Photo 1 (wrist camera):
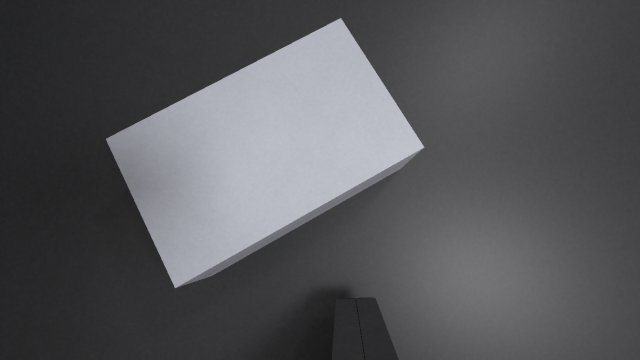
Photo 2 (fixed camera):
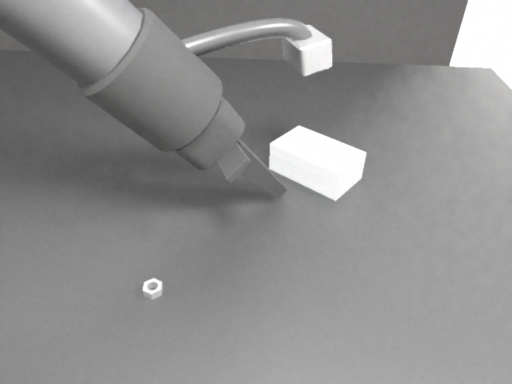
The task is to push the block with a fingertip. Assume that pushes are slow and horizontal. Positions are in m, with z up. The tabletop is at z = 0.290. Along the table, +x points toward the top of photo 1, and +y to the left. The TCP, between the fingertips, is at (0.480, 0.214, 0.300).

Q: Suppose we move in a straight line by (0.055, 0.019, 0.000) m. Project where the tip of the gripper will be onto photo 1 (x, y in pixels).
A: (300, 146)

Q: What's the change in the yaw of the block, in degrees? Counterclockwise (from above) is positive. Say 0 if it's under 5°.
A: 17
